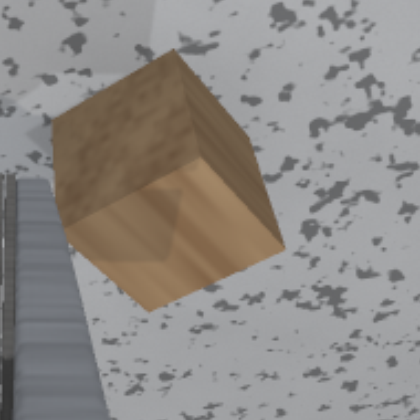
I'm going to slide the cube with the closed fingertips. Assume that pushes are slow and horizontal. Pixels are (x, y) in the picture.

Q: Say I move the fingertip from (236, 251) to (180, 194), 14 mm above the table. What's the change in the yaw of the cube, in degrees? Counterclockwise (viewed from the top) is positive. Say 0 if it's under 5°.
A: 0
